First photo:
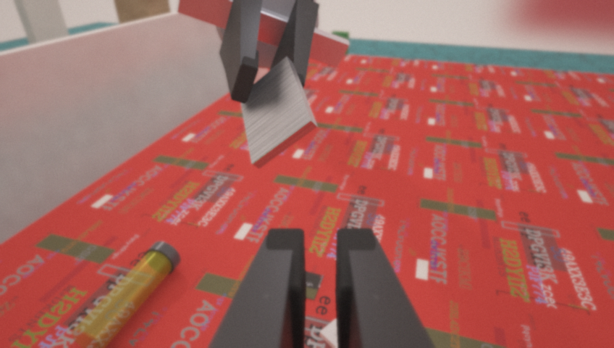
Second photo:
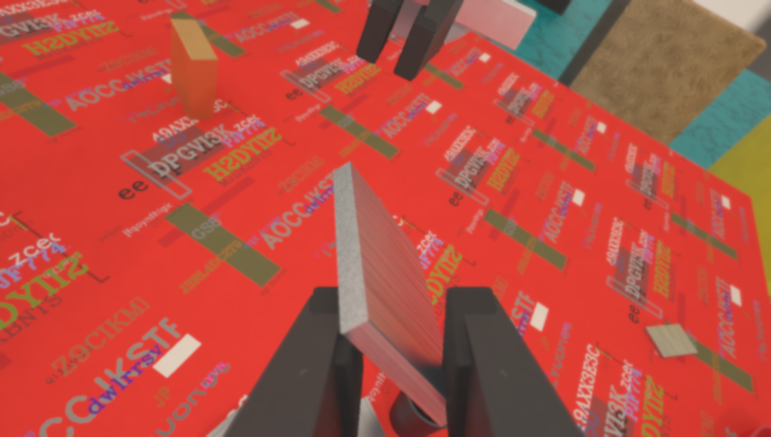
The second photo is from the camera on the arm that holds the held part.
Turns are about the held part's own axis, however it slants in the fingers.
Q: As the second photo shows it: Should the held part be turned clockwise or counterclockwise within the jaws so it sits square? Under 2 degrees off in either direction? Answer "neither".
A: clockwise
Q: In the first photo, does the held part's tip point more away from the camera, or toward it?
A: toward
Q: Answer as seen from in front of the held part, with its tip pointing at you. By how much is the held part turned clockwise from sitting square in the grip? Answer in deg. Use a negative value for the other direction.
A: +31
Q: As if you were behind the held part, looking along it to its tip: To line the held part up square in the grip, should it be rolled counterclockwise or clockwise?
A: clockwise
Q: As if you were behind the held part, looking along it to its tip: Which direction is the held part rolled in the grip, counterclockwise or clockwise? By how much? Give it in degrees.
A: 31 degrees counterclockwise
